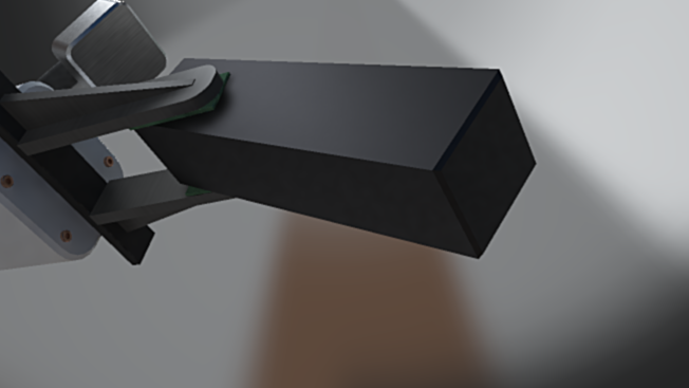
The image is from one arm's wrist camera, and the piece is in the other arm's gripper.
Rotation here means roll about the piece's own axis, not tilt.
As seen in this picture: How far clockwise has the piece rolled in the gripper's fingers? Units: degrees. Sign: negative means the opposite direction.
0

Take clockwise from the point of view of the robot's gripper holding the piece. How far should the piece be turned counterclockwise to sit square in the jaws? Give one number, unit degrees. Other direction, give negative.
0

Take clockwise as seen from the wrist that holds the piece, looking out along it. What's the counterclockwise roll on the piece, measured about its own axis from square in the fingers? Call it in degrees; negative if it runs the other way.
0
